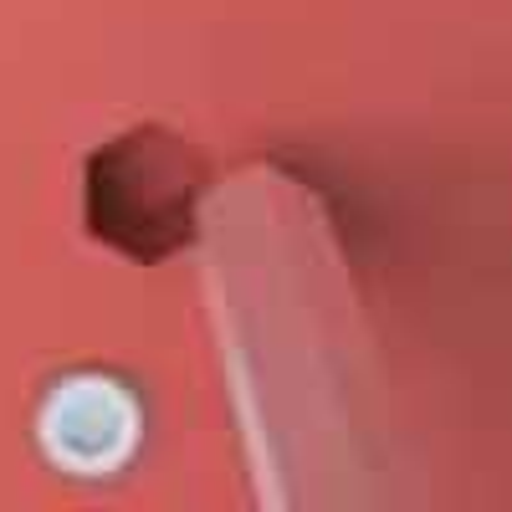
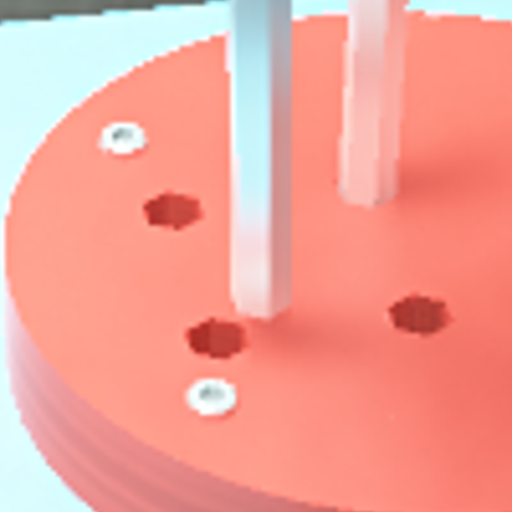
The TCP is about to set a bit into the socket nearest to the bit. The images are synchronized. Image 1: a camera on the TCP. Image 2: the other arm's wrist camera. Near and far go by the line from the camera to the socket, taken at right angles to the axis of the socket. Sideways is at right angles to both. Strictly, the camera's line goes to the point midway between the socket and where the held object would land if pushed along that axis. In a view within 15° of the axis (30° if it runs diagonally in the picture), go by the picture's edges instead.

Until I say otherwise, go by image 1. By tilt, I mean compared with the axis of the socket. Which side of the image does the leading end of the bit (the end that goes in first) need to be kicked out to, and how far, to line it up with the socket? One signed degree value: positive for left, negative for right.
3°
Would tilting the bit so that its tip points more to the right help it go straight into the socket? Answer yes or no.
no
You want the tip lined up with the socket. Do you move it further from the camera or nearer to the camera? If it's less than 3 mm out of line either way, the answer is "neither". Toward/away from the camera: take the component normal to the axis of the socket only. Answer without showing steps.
neither
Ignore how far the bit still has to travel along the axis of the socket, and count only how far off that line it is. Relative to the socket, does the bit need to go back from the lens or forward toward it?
Forward toward the lens, 2.0 mm.
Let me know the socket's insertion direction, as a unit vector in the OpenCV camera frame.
[-0.04, -0.06, 1.00]
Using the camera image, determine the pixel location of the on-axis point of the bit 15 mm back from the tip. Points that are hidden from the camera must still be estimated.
[301, 363]
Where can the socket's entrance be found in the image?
[149, 193]
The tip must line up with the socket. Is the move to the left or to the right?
left
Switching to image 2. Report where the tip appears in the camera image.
[261, 302]
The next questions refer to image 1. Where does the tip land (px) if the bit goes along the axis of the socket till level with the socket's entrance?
[242, 199]
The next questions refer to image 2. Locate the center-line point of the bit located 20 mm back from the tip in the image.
[260, 130]
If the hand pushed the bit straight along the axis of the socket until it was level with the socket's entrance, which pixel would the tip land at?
[259, 336]
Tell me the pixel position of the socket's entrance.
[217, 338]
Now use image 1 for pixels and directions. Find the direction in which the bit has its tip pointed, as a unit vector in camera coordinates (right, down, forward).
[0.00, -0.11, 0.99]
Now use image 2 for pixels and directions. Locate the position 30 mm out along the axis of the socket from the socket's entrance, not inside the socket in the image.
[225, 68]
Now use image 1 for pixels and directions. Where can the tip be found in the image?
[257, 227]
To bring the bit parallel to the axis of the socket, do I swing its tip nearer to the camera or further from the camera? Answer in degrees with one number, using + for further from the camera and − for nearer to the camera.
1
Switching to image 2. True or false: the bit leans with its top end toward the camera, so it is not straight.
True
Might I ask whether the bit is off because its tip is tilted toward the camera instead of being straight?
No
